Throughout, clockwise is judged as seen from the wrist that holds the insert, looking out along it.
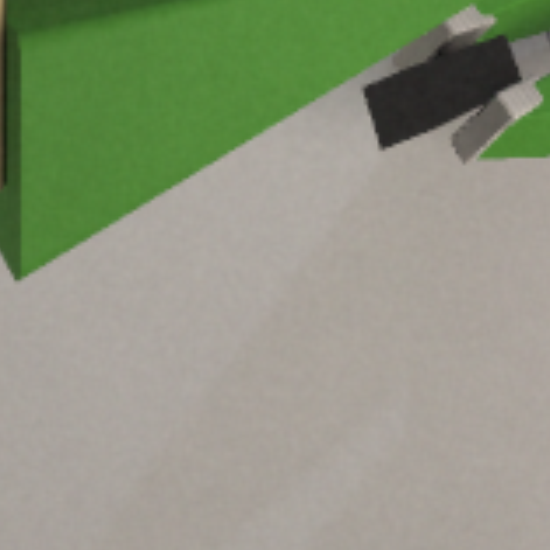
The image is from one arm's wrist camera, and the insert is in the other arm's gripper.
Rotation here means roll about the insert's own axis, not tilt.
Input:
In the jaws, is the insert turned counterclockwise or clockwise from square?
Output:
counterclockwise
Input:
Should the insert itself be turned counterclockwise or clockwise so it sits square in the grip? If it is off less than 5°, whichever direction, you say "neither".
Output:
clockwise
